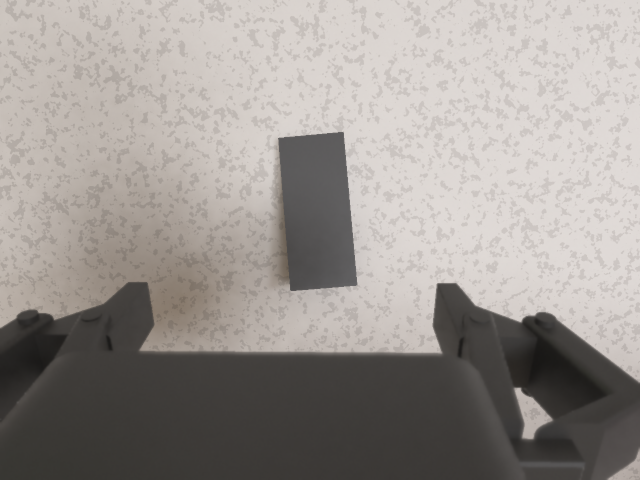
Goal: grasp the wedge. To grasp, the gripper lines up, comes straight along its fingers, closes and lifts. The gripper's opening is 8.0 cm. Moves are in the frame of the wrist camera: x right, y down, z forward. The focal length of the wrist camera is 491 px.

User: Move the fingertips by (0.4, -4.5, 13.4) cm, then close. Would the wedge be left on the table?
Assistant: No

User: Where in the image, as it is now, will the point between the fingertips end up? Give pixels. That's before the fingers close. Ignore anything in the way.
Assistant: (313, 192)
